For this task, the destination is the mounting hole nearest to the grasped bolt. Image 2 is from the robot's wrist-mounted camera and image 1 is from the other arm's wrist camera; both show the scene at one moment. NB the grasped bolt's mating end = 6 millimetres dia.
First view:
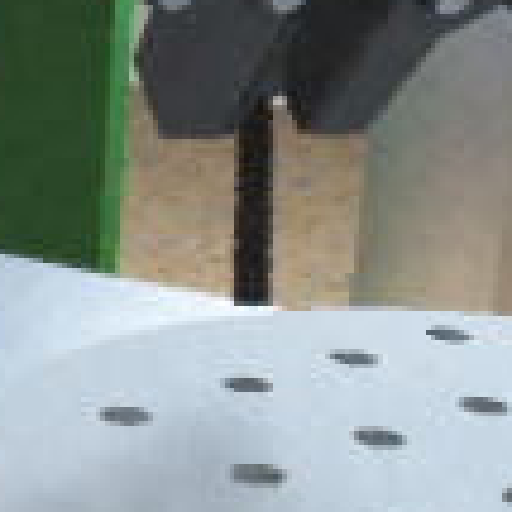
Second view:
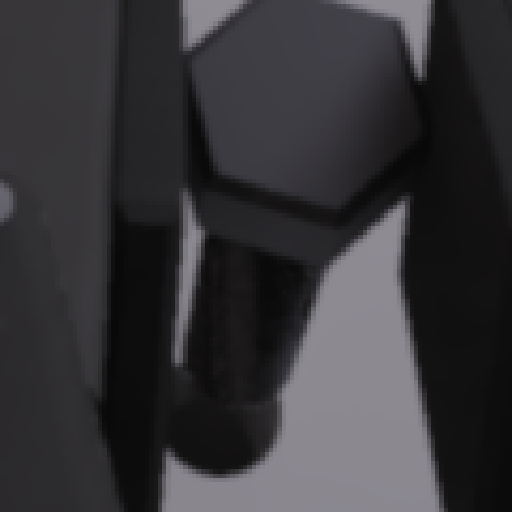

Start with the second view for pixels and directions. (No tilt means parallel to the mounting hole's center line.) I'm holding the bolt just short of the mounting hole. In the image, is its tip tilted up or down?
Down
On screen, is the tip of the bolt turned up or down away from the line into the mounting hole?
down
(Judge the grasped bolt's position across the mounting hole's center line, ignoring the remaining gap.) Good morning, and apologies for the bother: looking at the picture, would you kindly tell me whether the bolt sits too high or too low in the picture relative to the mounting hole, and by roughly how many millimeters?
Too high, by 1.2 mm
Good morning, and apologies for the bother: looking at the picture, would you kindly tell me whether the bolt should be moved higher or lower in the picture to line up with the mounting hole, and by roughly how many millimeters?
Lower, by 1.2 mm
